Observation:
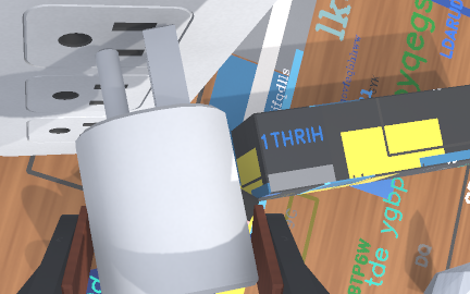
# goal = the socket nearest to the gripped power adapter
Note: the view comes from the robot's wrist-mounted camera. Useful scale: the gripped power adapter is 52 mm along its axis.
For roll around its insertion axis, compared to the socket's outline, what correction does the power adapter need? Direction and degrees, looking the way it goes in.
Clockwise 14°
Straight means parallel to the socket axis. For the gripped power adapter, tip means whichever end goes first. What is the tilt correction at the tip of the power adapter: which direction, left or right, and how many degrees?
Right, 5°
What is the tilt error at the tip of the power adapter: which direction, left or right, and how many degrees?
Left, 5°
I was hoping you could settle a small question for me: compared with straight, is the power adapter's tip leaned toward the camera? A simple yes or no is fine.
No
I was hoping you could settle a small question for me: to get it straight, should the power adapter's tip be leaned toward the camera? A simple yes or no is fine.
Yes
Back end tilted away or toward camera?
toward
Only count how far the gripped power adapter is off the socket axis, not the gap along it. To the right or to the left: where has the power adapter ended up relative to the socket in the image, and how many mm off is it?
To the right, 6.0 mm
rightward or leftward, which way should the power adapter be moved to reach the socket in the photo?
leftward
